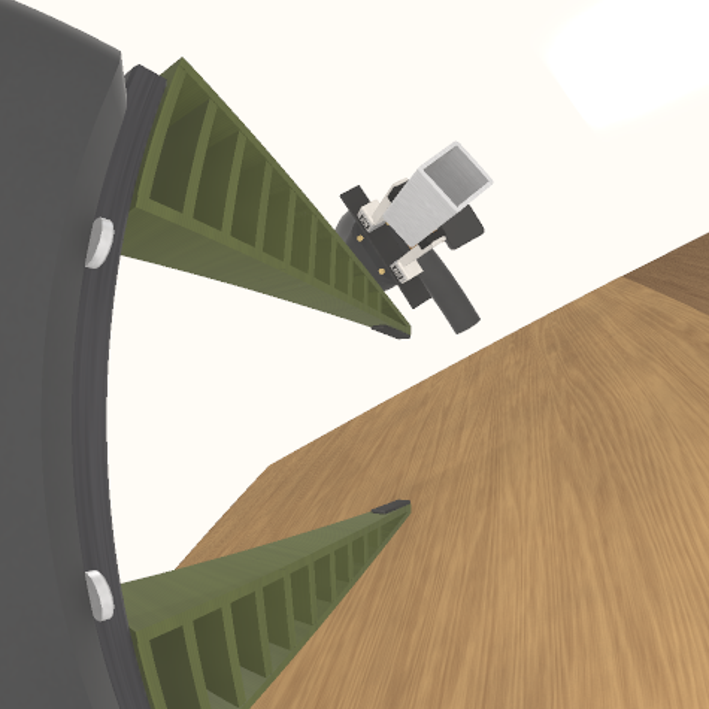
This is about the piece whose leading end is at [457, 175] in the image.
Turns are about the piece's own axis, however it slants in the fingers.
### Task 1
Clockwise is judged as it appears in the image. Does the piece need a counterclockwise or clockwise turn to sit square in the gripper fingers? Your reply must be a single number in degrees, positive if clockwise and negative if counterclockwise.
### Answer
10.7
